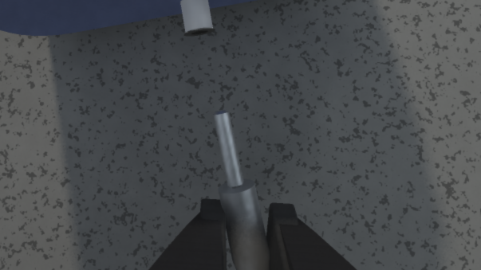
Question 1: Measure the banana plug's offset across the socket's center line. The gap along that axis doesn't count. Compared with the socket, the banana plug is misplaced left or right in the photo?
Right
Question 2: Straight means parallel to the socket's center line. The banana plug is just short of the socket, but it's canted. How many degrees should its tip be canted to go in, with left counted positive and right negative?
-2°
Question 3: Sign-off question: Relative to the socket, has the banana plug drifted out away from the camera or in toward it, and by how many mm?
In toward the camera, 2.2 mm
